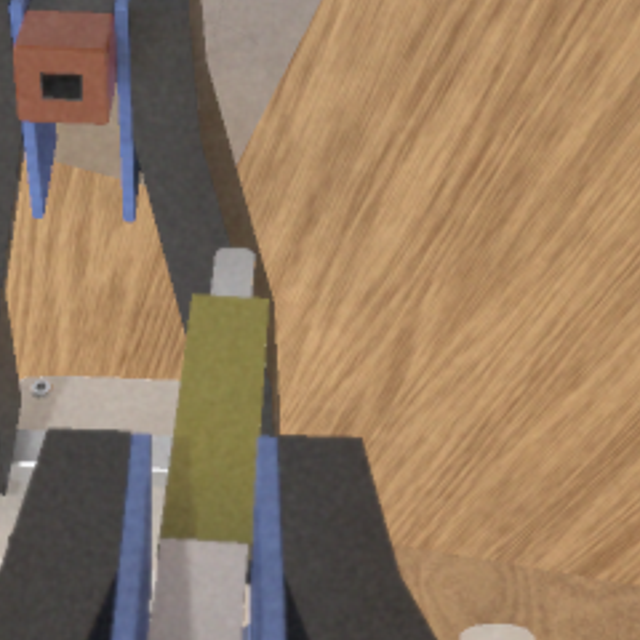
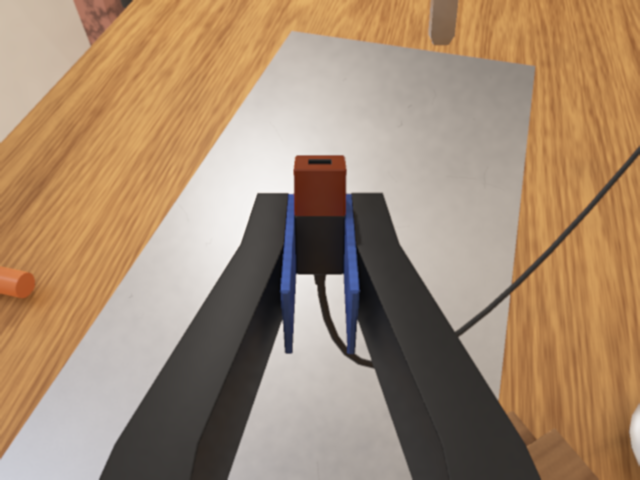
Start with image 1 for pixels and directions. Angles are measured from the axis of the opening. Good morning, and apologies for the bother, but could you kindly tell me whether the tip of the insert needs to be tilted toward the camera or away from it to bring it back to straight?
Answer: Away
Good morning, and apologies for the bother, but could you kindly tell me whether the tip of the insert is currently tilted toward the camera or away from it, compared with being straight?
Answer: Toward
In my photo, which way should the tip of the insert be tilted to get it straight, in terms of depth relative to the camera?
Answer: Away from the camera
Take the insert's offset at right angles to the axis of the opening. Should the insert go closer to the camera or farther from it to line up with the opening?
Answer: Closer
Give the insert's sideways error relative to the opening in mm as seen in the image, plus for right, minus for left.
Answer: +27.1 mm
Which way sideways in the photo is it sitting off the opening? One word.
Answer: right
